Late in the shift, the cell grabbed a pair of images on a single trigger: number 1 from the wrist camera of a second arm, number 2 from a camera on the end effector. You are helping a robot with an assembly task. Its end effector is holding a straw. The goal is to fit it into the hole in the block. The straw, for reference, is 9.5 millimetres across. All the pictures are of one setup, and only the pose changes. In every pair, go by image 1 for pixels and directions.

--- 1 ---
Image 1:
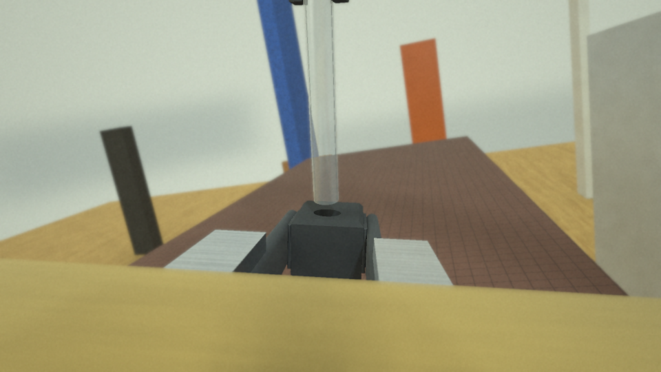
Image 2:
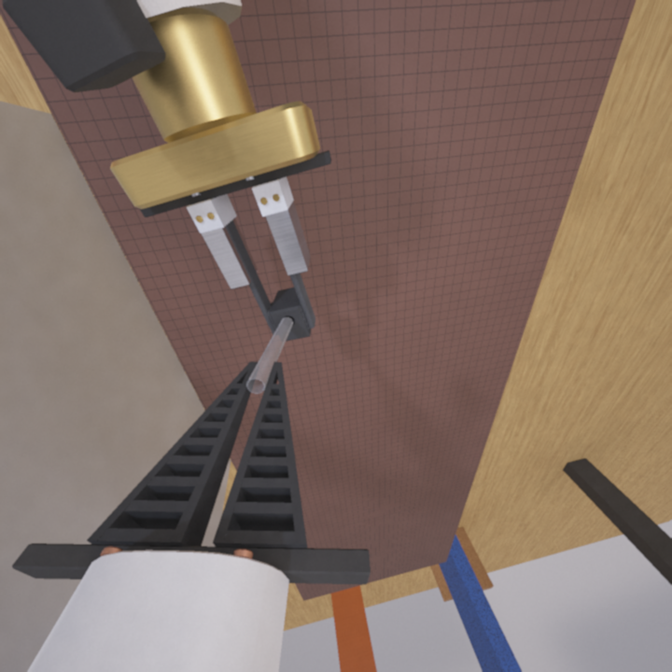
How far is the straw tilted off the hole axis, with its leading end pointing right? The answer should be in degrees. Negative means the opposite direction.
4
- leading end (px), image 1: (326, 199)

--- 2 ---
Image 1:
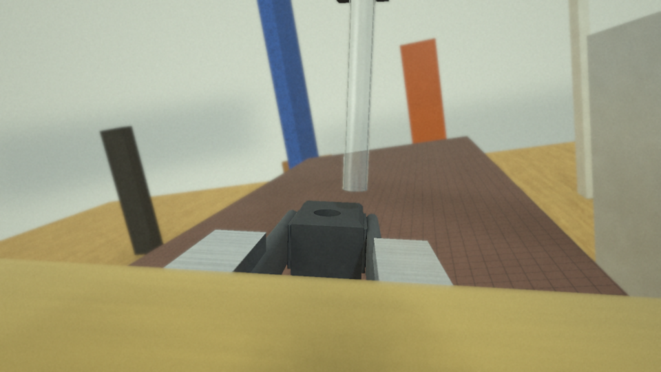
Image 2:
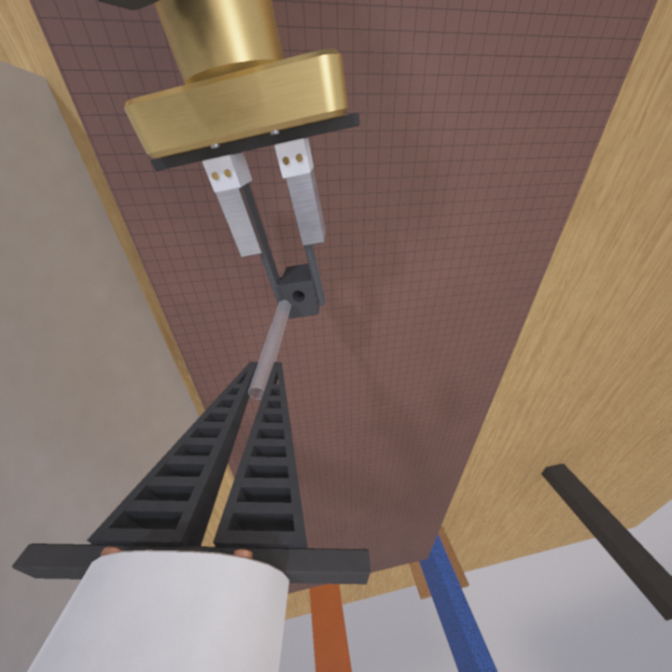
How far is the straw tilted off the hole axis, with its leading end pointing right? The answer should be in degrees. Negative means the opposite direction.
0
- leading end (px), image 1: (354, 189)

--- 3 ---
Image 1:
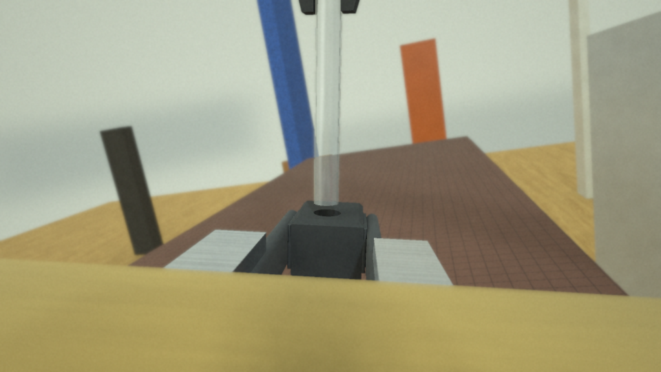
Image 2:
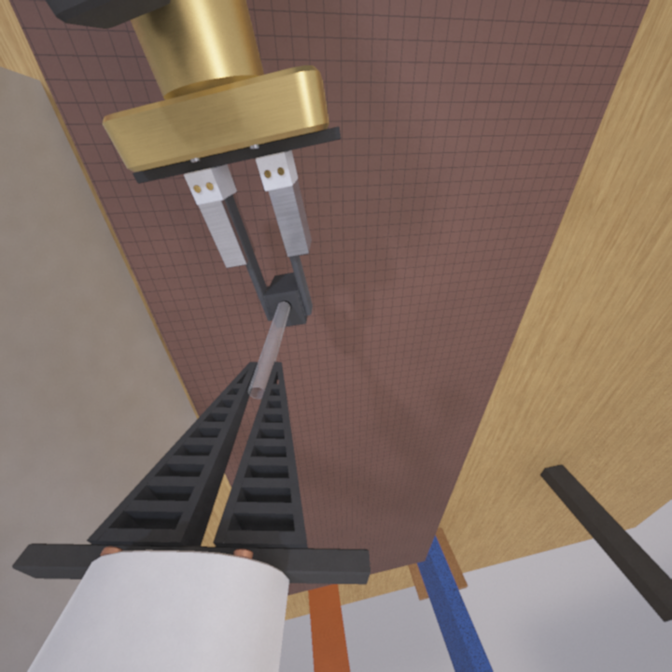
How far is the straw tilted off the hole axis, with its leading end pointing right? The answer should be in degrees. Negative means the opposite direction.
1
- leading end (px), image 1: (326, 202)

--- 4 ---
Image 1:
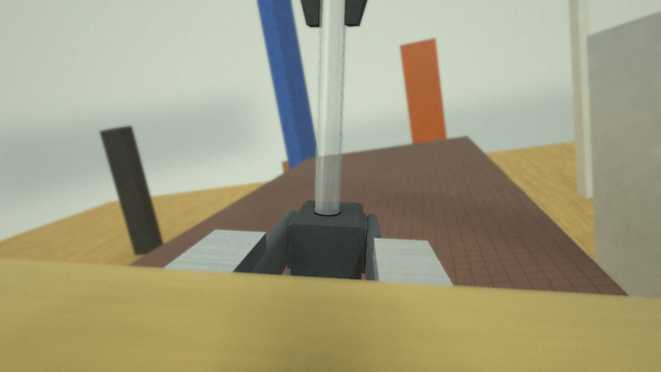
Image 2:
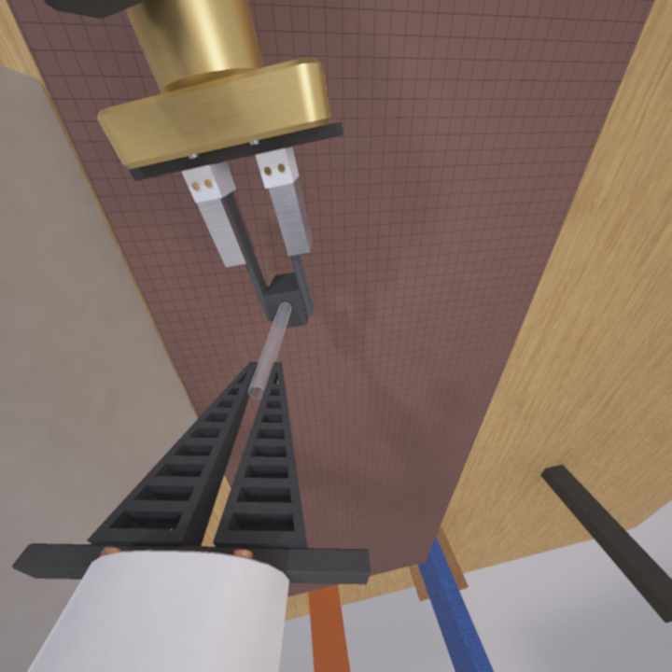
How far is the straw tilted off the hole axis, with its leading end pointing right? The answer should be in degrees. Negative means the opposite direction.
0
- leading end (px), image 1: (327, 211)
